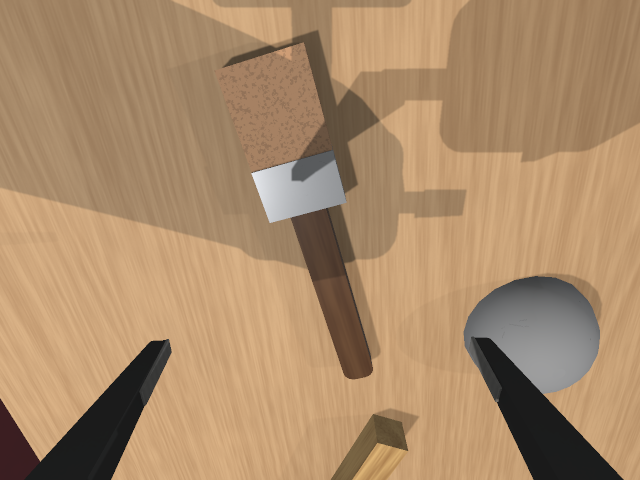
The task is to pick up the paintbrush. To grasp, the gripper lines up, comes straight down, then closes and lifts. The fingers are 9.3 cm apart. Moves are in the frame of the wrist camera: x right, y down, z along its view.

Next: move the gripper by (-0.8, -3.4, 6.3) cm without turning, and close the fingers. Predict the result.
The fingers miss it, and close on air.

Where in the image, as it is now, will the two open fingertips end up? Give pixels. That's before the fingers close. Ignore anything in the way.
(205, 236) and (401, 235)

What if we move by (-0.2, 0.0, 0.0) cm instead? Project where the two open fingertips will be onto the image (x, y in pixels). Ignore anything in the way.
(162, 345) and (462, 342)

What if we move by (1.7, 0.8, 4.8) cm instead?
(252, 332) and (467, 330)
